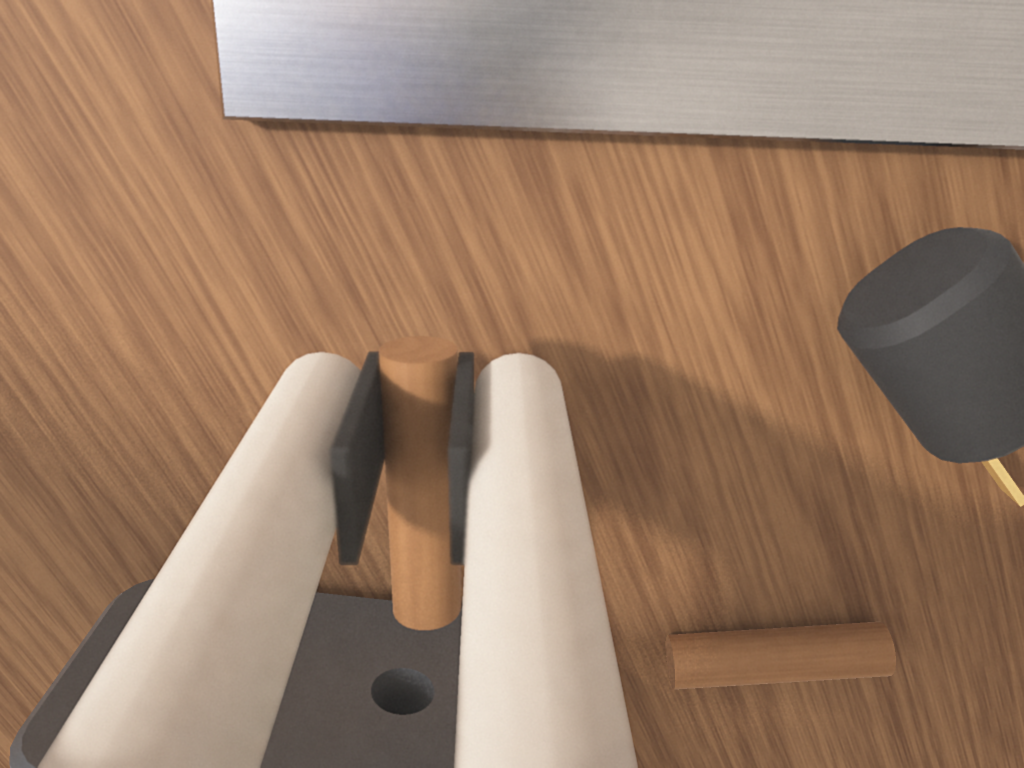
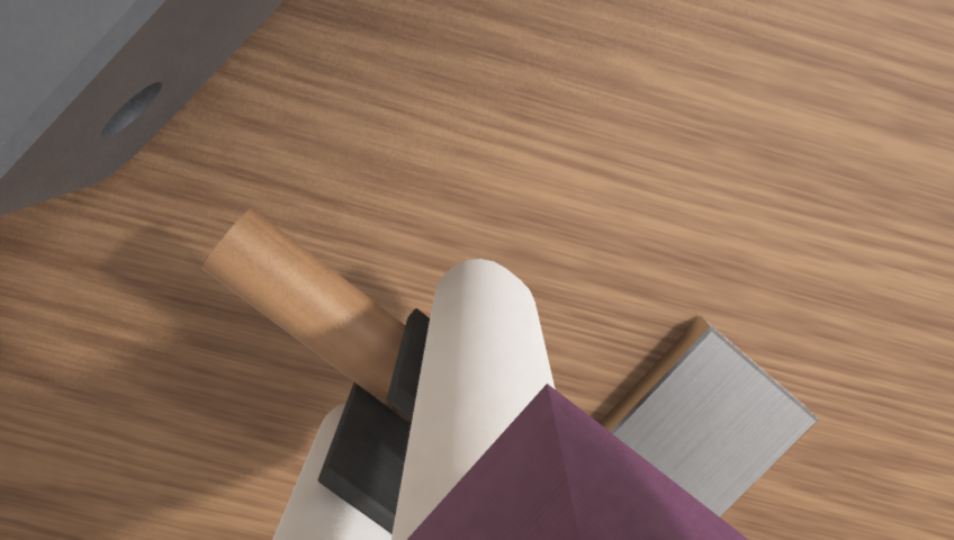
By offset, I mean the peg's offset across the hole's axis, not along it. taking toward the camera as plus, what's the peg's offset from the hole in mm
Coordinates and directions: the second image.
+3 mm
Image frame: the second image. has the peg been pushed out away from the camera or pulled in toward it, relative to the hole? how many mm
pulled in toward the camera, 3 mm
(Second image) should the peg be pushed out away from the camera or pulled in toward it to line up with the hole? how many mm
pushed out away from the camera, 3 mm
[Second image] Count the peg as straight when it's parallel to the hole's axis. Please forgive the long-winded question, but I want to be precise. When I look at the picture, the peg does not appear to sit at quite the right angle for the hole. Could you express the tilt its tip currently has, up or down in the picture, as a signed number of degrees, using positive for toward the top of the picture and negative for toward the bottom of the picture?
-7°
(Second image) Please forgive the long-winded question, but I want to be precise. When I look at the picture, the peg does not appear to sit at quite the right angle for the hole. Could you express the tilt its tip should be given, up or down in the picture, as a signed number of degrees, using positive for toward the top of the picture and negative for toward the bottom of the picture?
+7°
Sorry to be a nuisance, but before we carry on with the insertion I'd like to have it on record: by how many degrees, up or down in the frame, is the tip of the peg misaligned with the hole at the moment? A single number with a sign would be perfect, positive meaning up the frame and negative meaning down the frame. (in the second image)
-7°
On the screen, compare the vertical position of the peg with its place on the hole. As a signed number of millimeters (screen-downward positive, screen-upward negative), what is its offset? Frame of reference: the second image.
+4 mm
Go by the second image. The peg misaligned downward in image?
Yes
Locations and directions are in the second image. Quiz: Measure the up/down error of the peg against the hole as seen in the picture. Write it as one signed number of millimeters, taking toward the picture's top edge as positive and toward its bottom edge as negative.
-4 mm
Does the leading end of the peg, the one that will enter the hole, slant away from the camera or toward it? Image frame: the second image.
away
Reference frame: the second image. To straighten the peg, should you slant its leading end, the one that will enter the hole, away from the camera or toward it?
toward
